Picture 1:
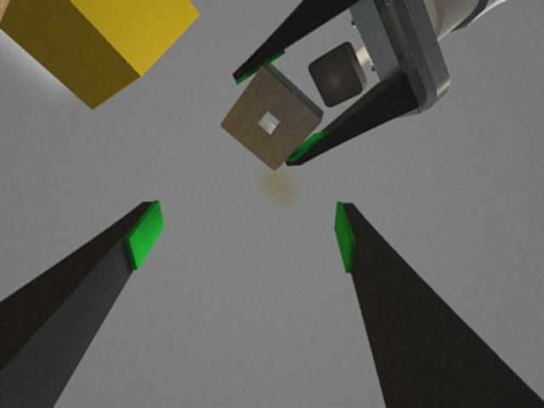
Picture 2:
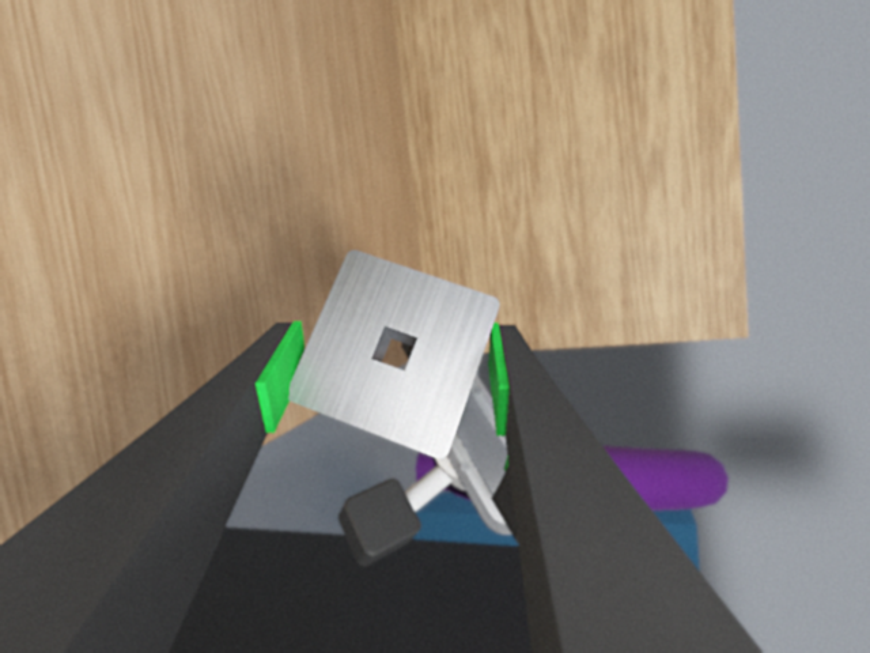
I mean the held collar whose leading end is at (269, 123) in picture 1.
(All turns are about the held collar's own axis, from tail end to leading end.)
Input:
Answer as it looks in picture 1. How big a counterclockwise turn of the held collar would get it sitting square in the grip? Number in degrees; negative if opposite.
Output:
-19

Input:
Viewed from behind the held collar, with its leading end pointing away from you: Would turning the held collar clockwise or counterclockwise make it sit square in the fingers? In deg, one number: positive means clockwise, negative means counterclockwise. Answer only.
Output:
-19

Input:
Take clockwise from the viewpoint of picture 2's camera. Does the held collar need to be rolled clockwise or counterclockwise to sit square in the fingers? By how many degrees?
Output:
Counterclockwise, 19°

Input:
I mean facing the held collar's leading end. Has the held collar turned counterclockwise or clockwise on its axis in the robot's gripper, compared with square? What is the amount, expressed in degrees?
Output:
Counterclockwise, 19°
